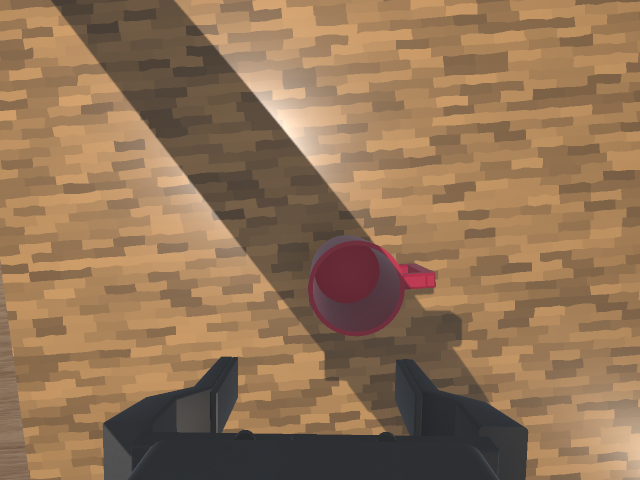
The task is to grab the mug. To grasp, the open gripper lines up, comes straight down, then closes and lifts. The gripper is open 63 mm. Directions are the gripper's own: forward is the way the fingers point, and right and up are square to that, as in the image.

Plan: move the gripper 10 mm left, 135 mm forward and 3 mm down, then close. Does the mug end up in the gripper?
Yes.

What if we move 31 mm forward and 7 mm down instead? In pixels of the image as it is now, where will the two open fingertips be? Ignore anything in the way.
(253, 360) and (380, 362)

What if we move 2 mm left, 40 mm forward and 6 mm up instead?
(253, 329) and (375, 331)

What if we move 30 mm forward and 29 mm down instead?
(253, 404) and (379, 406)

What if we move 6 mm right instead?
(254, 377) and (410, 379)
